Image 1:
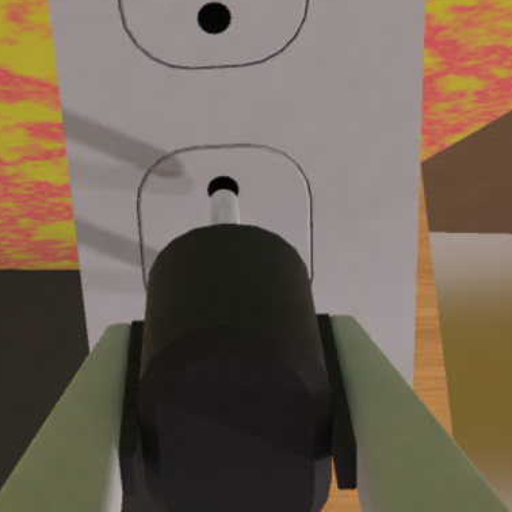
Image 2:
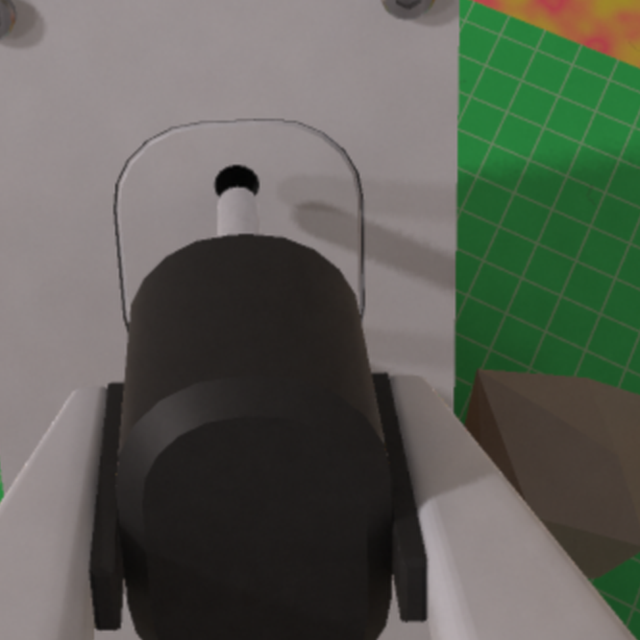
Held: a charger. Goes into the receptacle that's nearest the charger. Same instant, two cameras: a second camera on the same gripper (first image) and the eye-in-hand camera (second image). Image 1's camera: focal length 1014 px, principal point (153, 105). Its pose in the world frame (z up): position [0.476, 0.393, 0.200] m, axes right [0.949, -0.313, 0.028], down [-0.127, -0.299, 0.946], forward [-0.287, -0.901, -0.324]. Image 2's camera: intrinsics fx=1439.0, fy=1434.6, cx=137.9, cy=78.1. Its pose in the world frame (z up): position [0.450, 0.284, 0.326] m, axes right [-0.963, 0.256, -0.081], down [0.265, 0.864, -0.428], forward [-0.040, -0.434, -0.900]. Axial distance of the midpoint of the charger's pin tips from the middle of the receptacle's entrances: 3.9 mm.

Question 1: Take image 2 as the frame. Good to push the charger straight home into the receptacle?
Yes. It's lined up and straight, so slide it straight in.
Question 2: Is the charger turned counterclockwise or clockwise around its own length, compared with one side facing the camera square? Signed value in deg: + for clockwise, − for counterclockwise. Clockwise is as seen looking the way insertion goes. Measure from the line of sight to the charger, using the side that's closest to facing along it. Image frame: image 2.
0
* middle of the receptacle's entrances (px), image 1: (225, 241)
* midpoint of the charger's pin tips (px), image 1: (226, 253)
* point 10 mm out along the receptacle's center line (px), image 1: (227, 275)
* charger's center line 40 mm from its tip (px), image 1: (235, 423)
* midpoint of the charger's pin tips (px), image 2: (241, 278)
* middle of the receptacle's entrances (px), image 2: (240, 258)
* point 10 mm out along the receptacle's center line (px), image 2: (243, 305)
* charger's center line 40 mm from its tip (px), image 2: (254, 517)
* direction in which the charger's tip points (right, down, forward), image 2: [0.04, -0.39, 0.92]
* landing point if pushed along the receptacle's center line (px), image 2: (240, 260)
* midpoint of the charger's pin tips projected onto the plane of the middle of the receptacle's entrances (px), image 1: (225, 240)
